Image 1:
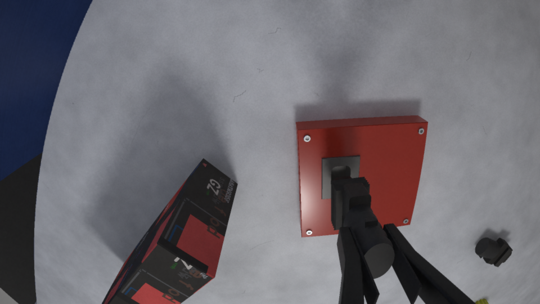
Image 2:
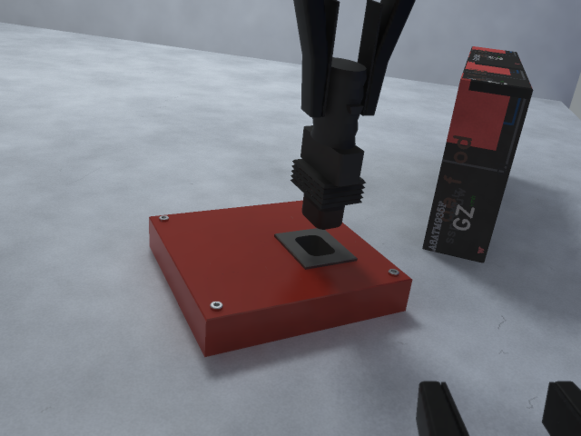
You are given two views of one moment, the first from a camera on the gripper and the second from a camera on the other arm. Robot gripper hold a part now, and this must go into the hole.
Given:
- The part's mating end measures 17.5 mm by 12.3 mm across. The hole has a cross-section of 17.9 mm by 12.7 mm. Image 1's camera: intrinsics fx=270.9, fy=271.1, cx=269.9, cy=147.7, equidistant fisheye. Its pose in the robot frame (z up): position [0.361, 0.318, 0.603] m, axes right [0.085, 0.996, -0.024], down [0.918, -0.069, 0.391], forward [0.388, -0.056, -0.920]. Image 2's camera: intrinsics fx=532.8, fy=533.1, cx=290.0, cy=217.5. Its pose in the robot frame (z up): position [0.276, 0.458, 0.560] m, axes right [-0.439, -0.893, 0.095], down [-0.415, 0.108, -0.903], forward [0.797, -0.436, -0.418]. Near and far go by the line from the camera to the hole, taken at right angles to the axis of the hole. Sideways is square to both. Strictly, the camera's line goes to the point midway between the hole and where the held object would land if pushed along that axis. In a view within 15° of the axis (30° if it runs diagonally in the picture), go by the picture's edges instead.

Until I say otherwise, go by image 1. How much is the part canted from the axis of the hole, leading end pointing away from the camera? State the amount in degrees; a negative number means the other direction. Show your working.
If it were straight, the part would be seen about 34° from end-on
It's seen about 31° from end-on
Its rear end leans 34 - 31 = 3° towards the camera, so its leading end points away from the camera
So: 3

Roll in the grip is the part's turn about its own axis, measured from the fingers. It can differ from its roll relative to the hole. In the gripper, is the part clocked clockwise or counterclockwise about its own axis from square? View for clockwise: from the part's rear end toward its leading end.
Counterclockwise

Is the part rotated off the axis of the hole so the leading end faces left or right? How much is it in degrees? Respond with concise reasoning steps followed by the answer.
Leading end at (342, 189)
50 mm back along its center line: (367, 241)
If it were straight, that would be at (363, 247)
The difference has a component of 5.8 px right
At about 2.25 px/mm, that's 5.8 / 2.25 = 2.6 mm
Its rear end leans asin(2.6 / 50) = 3° that way, so its leading end points left
So: Left, 3 degrees
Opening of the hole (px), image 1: (340, 178)
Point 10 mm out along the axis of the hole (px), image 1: (344, 186)
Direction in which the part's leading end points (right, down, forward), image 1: [0.00, -0.33, 0.95]
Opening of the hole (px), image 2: (314, 245)
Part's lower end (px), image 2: (321, 218)
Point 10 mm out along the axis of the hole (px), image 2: (317, 224)
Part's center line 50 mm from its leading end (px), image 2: (338, 102)
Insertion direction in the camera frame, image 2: [-0.09, 0.90, 0.42]
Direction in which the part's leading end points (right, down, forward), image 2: [-0.10, 0.87, 0.48]
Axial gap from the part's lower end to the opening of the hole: 12.1 mm
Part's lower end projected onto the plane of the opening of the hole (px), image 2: (317, 244)
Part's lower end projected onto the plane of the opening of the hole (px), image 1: (338, 179)
